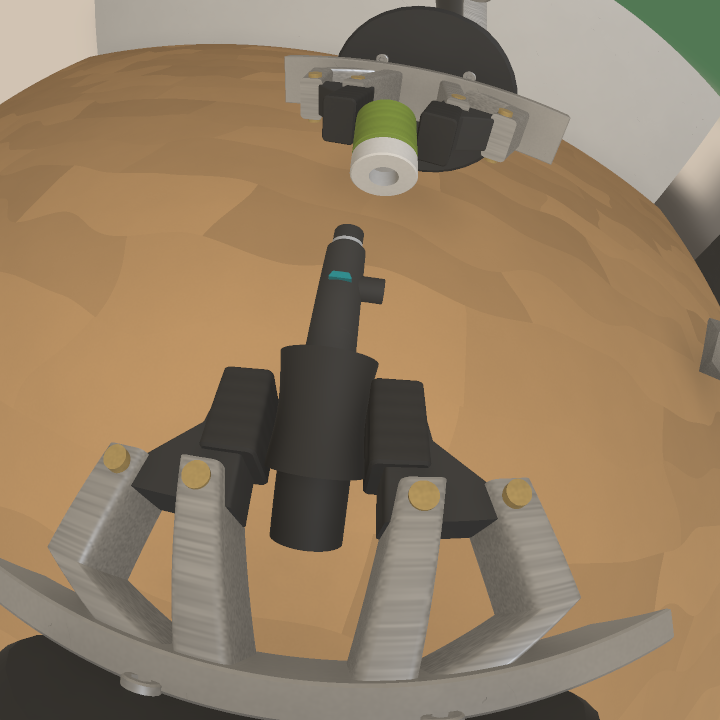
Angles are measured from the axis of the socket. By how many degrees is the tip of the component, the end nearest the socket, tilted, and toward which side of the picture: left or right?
3° to the right
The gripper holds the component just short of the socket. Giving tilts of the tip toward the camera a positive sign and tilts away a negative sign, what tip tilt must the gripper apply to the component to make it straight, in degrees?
+3°
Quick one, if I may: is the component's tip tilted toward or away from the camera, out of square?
Away
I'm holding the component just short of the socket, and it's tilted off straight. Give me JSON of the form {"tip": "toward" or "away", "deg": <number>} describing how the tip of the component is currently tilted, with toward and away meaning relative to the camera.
{"tip": "away", "deg": 3}
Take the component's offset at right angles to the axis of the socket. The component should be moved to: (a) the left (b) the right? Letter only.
b
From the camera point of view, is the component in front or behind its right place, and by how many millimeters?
In front, 1.3 mm
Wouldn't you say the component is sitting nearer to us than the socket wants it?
Yes
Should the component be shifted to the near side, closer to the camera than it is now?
No
